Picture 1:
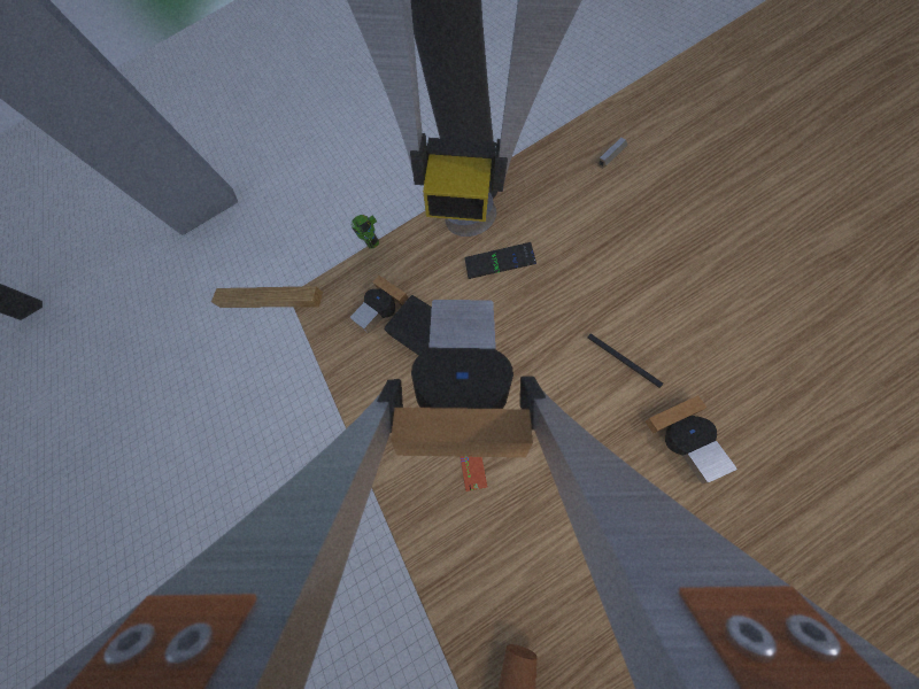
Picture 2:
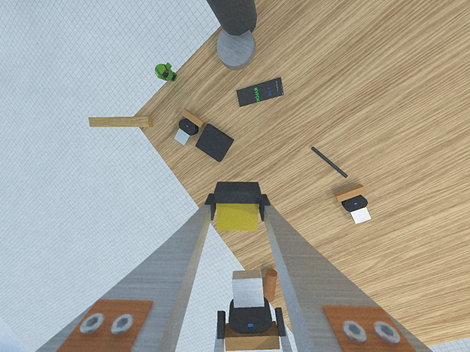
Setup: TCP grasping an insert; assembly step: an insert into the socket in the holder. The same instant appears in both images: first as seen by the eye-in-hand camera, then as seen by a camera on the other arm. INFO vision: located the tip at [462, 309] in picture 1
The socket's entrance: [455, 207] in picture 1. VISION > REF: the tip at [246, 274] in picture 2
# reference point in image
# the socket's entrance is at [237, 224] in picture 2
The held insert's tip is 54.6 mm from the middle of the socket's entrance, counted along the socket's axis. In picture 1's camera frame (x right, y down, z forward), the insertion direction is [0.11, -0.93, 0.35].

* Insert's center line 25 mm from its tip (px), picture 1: [462, 355]
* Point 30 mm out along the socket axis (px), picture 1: [448, 258]
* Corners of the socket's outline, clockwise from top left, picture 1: [426, 194], [483, 199], [482, 219], [429, 215]
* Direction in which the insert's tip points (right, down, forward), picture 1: [0.02, -0.82, 0.57]
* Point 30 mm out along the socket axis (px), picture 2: [237, 254]
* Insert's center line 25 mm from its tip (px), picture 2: [248, 300]
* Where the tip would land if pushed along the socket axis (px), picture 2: [247, 222]
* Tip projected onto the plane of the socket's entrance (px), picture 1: [473, 213]

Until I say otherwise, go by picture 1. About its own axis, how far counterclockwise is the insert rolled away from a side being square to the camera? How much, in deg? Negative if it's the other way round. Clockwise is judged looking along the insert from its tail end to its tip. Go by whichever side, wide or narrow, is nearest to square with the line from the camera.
-0.7

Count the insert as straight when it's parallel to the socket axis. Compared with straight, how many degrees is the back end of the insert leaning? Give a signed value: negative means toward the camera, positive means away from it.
-14.5°

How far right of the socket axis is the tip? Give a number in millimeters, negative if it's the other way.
9.2

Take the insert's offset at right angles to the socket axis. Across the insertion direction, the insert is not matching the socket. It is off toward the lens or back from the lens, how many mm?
Back from the lens, 2.6 mm.

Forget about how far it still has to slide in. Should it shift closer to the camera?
Yes

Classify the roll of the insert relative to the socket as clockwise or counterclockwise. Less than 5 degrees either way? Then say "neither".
neither

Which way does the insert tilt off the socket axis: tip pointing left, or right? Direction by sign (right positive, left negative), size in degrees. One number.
-4.2

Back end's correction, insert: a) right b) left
b

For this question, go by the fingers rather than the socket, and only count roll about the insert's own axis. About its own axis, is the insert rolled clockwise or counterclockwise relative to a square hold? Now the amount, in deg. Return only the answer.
1.4 degrees clockwise

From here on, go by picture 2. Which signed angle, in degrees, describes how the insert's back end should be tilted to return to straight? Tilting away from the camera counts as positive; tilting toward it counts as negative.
+14.1°

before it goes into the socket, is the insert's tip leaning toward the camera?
no
